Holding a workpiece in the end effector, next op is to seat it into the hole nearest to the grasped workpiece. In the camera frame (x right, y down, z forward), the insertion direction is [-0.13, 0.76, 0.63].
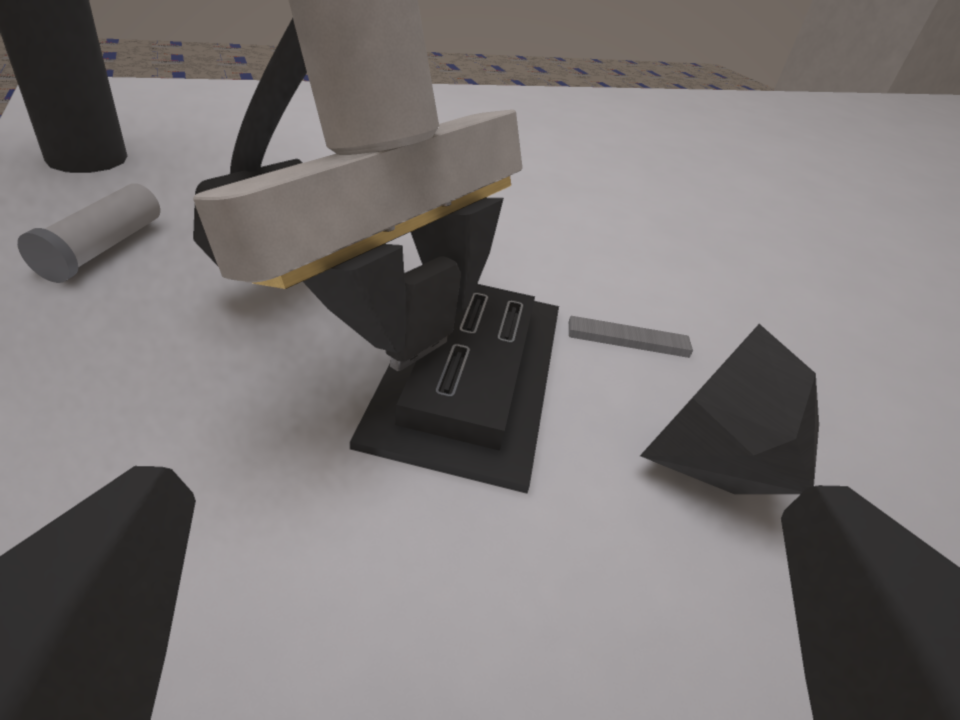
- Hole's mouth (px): [453, 368]
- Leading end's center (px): [419, 353]
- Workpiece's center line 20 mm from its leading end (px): [423, 316]
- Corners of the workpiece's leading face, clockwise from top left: [388, 366], [437, 336], [447, 341], [398, 372]
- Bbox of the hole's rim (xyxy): [437, 345, 468, 395]
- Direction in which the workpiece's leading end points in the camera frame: [-0.14, 0.80, 0.58]
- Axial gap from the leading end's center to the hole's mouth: 4 mm
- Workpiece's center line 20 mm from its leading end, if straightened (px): [422, 318]
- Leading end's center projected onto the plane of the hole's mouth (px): [418, 360]
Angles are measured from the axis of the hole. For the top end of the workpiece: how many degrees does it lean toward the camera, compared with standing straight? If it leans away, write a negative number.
-3°
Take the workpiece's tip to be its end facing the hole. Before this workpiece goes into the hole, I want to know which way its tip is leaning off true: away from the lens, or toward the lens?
Toward the lens
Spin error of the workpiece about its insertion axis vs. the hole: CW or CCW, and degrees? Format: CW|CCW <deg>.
CW 25
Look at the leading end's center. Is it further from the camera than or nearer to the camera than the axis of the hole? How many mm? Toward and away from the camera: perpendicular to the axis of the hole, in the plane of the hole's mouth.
Further, 3 mm
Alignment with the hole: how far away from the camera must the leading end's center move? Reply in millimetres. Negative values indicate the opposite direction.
-3
